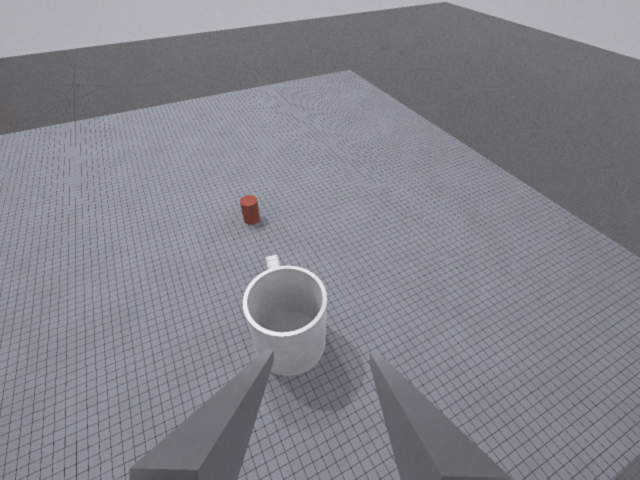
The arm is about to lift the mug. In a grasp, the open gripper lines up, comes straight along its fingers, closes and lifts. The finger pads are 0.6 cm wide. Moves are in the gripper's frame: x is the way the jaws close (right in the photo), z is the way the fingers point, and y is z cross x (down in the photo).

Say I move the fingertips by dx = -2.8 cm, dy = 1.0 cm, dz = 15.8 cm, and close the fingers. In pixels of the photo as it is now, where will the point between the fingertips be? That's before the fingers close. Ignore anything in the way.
[292, 304]

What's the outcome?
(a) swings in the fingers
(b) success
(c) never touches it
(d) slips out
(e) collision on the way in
e

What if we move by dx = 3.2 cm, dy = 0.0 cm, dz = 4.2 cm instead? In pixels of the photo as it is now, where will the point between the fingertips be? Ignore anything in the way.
[376, 331]

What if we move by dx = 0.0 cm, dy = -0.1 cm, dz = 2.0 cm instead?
[321, 340]

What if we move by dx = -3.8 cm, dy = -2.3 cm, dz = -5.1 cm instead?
[197, 339]

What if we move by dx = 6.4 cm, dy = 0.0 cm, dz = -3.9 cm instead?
[506, 403]
